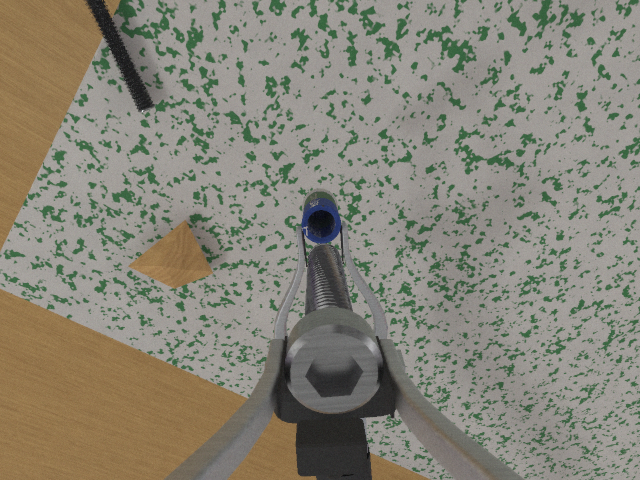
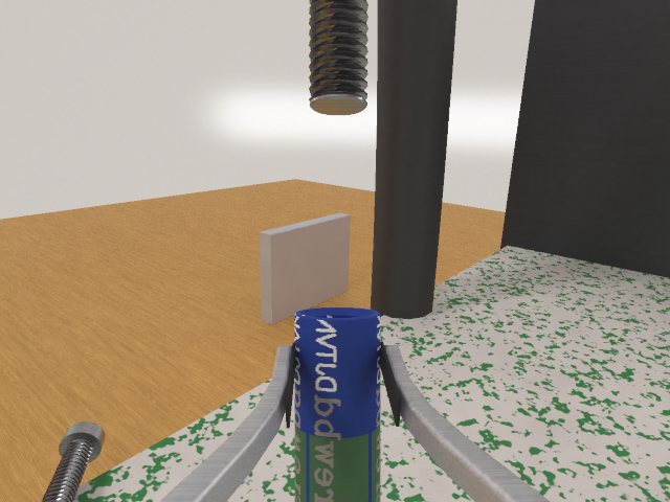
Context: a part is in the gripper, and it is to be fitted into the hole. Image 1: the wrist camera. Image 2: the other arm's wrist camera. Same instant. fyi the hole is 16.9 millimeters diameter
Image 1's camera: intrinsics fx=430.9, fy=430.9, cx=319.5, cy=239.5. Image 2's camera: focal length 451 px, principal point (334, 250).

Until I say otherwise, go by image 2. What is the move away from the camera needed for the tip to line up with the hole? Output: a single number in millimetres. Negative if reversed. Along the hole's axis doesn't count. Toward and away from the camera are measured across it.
5.2
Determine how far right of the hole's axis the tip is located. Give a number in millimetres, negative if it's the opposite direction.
0.3
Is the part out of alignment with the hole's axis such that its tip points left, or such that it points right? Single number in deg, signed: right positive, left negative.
0
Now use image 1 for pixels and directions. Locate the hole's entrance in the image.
(321, 224)
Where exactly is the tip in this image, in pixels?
(324, 258)
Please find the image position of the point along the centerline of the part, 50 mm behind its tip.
(327, 297)
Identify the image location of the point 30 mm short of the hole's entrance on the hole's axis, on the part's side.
(322, 235)
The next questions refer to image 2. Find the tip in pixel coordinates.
(338, 107)
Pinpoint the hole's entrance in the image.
(337, 312)
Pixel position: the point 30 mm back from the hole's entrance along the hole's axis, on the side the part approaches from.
(337, 204)
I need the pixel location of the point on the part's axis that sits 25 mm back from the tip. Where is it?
(338, 13)
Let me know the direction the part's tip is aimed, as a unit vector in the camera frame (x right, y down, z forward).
[0.00, 1.00, 0.00]
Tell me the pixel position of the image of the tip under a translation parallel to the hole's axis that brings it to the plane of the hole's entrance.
(338, 315)
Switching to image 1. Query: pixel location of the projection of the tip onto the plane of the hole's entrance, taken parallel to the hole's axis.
(322, 233)
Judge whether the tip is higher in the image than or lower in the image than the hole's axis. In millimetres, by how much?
lower, 5.2 mm
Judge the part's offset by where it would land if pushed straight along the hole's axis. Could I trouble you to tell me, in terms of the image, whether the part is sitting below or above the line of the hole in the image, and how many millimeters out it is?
Below, 5.2 mm
